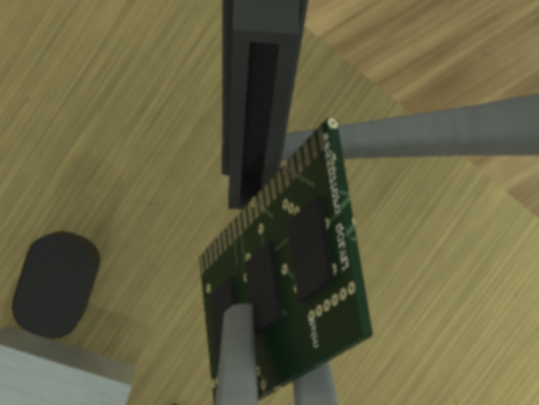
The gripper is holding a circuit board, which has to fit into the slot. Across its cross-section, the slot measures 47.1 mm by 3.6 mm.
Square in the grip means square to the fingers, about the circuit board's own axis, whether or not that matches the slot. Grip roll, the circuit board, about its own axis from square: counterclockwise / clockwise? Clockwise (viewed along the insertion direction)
clockwise
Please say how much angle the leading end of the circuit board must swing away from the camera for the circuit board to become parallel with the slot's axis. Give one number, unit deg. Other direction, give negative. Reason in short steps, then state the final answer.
If it were straight, the circuit board would be seen about 65° from end-on
It's seen about 61° from end-on
Its back end leans 65 - 61 = 4° toward the camera, so its leading end points away from the camera
So: -4
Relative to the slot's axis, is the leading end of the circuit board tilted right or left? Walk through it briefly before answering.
Leading end at [257, 197]
30 mm back along its center line: [280, 377]
If it were straight, that would be at [250, 381]
The difference has a component of 29.1 px right
At about 6.65 px/mm, that's 29.1 / 6.65 = 4.4 mm
Its back end leans asin(4.4 / 30) = 8° that way, so its leading end points left
So: left
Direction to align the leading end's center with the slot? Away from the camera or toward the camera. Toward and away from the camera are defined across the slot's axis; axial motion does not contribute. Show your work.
Leading end at [257, 197], slot at [255, 140]
Gap along the axis ≈ 5.5 mm
Pushed straight in, it lands at [258, 166]
Its miss has a component of 25.5 px away from the camera
Scale that way ≈ 3.09 px/mm
Offset = 25.5 / 3.09 = 8.3 mm
So: toward
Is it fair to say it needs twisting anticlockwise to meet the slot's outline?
Yes
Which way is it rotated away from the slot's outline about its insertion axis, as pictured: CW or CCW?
CW
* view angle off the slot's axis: 61°
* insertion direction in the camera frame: [0.03, -0.97, 0.22]
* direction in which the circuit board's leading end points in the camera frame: [-0.12, -0.95, 0.29]
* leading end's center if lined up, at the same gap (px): [254, 173]
